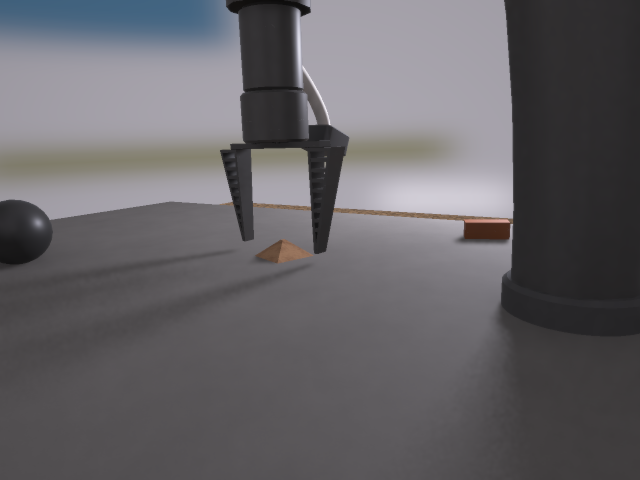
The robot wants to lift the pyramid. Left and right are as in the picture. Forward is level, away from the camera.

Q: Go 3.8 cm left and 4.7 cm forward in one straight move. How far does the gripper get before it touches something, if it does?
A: About 3.4 cm
